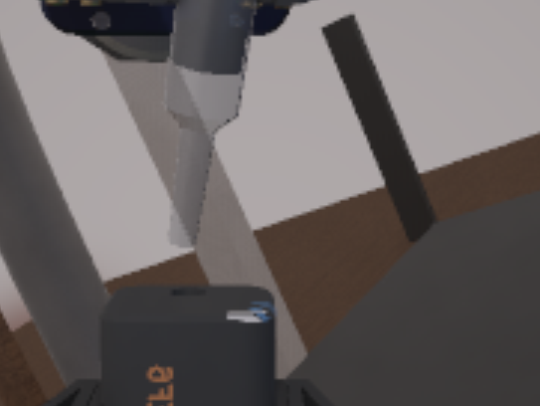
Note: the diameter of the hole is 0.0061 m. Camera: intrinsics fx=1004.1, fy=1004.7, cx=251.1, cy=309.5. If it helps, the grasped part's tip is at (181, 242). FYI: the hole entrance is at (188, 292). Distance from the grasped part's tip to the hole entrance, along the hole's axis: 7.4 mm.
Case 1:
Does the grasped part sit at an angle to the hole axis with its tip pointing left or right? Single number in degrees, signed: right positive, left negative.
-9

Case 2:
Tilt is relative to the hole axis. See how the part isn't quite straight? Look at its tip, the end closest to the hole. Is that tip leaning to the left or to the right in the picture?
Left

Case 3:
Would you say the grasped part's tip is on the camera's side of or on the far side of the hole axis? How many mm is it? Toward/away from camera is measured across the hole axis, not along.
Hard to tell from this view: probably between 1.0 mm to the far side and 11.0 mm to the far side. A closer look or another angle would help.

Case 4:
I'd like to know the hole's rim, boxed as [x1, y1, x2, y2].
[169, 288, 206, 296]

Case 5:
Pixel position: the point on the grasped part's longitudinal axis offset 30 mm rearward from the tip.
(207, 64)

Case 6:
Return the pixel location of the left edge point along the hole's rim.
(169, 292)

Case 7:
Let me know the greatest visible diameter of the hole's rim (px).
37 px

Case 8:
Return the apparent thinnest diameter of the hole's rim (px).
8 px

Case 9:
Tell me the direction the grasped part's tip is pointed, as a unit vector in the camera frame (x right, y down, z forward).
[-0.16, 0.90, 0.41]

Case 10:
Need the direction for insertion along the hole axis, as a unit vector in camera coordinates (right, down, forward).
[0.00, 0.97, 0.23]

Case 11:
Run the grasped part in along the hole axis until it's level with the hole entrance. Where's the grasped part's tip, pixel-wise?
(182, 285)
